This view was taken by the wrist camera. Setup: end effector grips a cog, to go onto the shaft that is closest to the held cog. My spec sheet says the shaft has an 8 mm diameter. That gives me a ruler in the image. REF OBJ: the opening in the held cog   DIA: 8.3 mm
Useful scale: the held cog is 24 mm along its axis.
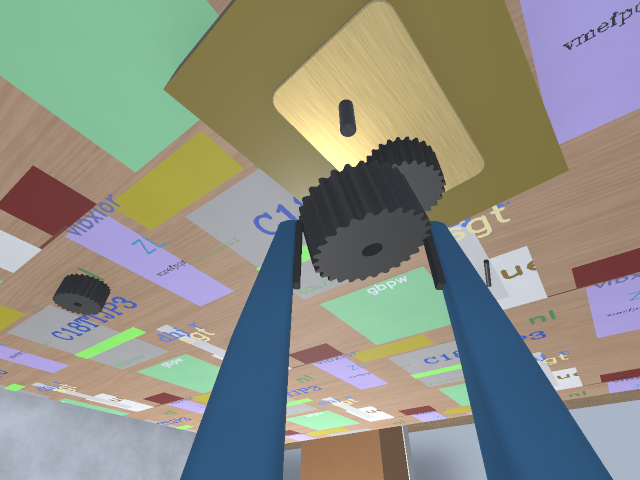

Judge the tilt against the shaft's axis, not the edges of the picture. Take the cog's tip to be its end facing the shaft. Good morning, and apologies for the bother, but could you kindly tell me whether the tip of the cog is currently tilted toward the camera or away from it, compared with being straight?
Toward

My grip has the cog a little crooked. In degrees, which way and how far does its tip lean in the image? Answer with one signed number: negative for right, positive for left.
14°

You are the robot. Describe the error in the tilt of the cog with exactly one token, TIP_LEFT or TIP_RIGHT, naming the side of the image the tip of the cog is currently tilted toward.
TIP_LEFT

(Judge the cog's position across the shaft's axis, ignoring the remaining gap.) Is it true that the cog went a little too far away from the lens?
Yes

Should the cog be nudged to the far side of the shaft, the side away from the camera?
No

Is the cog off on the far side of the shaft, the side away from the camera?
Yes

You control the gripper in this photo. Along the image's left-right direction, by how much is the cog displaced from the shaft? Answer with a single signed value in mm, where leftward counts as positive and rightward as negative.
+1.1 mm

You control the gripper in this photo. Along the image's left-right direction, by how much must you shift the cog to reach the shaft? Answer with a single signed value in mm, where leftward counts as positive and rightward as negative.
-1.1 mm
